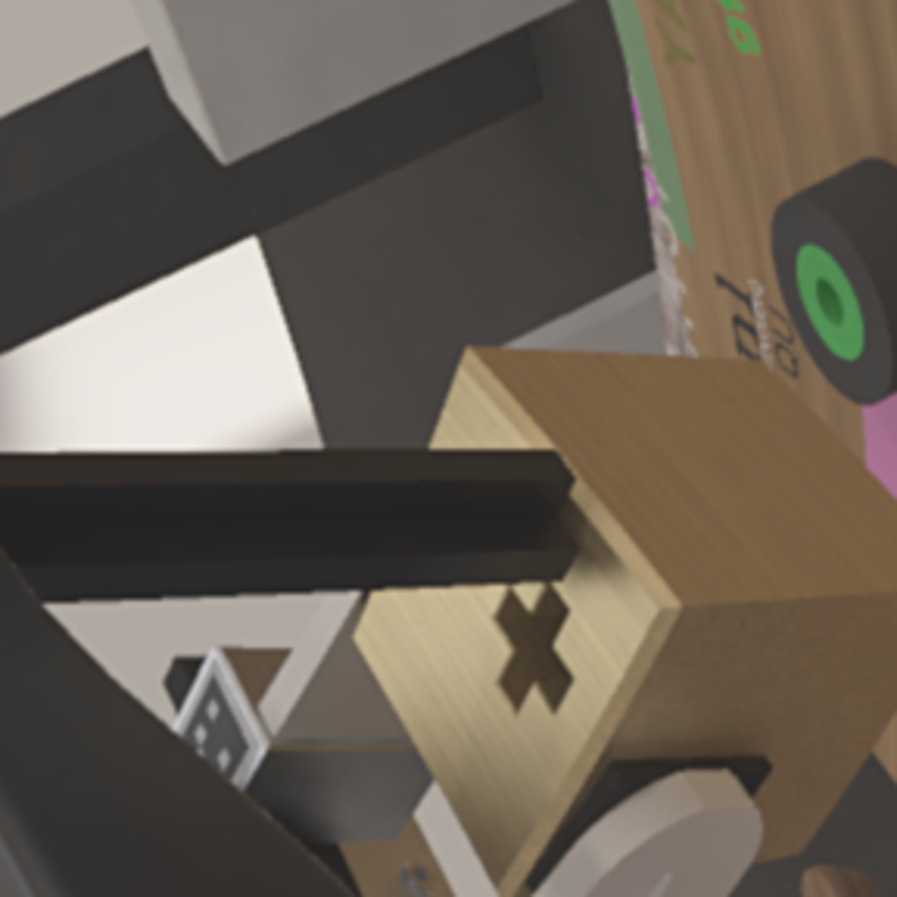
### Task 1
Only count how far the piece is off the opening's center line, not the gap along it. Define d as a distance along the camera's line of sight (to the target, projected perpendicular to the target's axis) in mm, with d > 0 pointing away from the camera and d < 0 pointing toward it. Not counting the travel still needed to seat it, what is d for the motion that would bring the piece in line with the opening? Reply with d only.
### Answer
3.9
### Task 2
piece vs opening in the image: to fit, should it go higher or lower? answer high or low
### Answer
low
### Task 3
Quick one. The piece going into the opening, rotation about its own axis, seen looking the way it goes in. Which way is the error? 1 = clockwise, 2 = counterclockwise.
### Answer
1
